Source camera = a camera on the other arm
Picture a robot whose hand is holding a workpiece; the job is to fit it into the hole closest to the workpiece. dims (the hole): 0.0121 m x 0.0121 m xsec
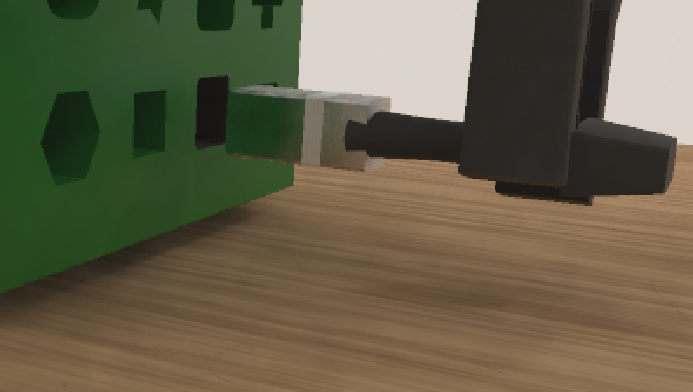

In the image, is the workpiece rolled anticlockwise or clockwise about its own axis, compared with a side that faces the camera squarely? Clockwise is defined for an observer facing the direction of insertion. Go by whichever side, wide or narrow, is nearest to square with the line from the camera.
anticlockwise
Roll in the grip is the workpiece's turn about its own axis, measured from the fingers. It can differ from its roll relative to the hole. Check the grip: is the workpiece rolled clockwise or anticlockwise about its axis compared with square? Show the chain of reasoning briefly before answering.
Across its tip, its midline runs from (238, 150) to (242, 88)
Square in the fingers, that would run from (235, 150) to (245, 88)
So it's rolled about 14° anticlockwise
So: anticlockwise
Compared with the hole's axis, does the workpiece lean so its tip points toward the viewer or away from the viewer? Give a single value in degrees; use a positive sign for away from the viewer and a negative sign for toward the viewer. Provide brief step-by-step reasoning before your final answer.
If it were straight, the workpiece would be seen about 65° from end-on
It's seen about 65° from end-on
Its tail end leans 65 - 65 = 0°
So: 0
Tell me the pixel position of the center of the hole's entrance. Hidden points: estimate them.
(212, 111)
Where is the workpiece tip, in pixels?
(240, 119)
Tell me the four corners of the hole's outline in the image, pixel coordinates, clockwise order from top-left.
(197, 78), (229, 74), (226, 143), (194, 150)
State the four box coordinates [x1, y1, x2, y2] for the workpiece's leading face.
[225, 86, 255, 154]
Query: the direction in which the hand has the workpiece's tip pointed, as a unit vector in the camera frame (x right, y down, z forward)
[-0.88, -0.11, 0.47]
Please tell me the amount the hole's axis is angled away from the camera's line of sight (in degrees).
63°
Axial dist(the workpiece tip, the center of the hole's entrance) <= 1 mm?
no
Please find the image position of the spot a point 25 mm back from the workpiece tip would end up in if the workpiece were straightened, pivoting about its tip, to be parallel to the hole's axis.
(385, 133)
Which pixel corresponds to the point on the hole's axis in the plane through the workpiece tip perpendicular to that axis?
(246, 115)
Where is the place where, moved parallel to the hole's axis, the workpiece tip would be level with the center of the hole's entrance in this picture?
(206, 116)
